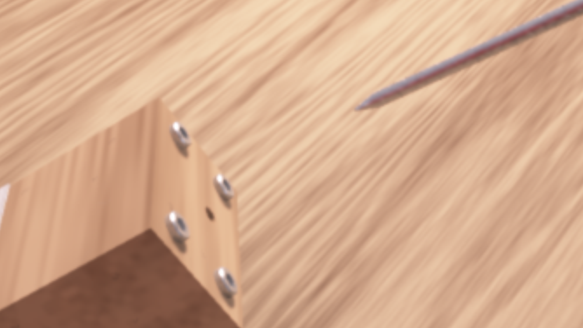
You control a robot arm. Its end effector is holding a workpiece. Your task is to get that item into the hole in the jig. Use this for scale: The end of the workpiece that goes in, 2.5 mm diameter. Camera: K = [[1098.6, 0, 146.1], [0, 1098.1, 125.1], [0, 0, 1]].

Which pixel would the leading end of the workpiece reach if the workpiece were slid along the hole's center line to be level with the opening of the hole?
[201, 194]

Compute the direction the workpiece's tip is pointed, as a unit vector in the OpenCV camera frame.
[-0.82, 0.41, 0.40]

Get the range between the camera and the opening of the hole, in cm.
18.1 cm

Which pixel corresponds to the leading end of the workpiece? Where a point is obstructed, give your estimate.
[354, 110]

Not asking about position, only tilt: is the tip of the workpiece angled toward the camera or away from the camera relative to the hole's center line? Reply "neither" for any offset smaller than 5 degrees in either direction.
neither

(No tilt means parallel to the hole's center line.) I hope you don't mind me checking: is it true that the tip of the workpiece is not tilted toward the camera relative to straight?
Yes

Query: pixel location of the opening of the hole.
[210, 214]

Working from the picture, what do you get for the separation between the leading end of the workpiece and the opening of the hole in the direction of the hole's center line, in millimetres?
28.8 mm

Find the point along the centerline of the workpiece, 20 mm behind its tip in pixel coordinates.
[475, 55]

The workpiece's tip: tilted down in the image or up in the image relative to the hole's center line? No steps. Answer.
up

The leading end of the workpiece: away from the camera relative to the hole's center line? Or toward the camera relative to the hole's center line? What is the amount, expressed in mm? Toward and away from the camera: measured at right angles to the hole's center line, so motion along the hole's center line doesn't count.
away, 1.1 mm

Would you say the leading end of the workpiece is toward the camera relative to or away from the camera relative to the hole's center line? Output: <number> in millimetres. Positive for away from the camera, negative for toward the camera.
1.1
